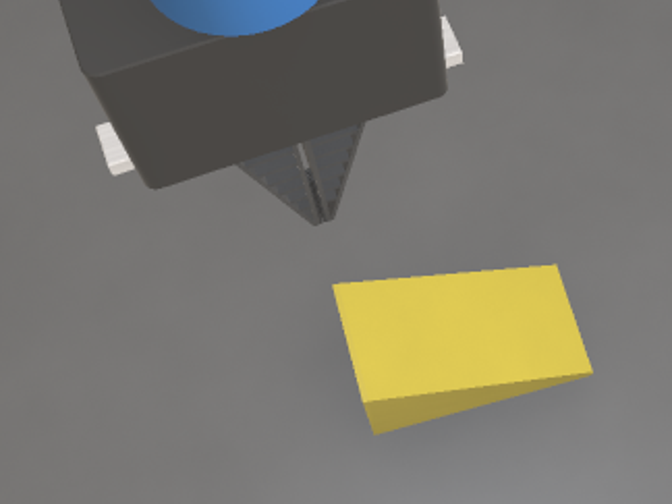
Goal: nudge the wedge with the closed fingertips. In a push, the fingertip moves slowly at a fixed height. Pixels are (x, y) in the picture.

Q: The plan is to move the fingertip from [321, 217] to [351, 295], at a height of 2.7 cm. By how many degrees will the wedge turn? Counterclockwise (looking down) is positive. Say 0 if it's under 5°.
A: 6
